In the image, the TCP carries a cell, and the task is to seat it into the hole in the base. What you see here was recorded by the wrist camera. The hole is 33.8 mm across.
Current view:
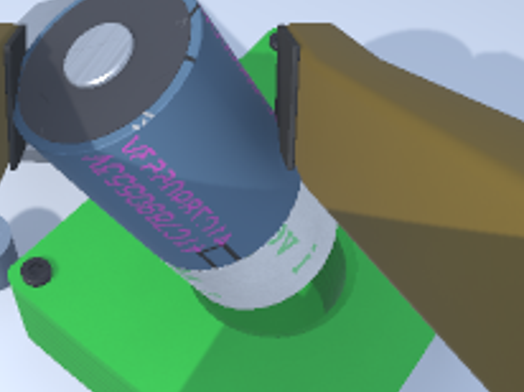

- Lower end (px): (259, 234)
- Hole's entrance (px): (272, 260)
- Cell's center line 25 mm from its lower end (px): (205, 176)
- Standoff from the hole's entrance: 15 mm
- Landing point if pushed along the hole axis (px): (252, 268)
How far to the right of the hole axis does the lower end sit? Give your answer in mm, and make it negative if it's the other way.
-4
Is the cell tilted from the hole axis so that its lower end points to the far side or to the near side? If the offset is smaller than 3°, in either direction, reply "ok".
Far side
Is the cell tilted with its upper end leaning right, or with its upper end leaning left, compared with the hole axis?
Left
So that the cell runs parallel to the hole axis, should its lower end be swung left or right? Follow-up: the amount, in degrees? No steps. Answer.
Left, 27°
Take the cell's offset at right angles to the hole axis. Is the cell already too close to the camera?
Yes
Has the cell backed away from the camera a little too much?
No
